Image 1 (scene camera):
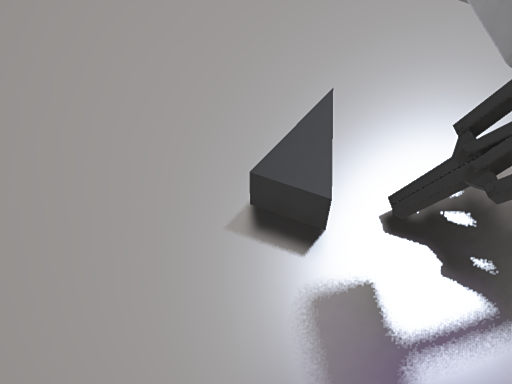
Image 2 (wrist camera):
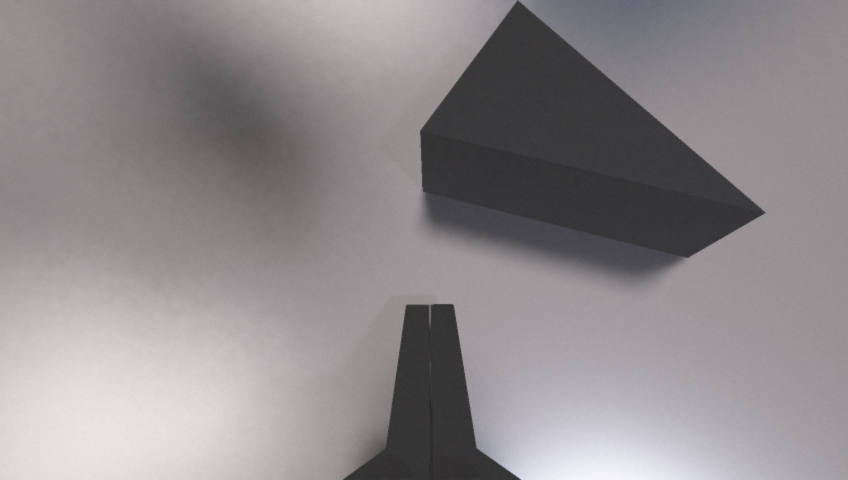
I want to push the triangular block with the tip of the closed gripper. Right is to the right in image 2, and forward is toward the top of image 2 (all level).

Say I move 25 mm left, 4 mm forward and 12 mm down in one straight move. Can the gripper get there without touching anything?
No
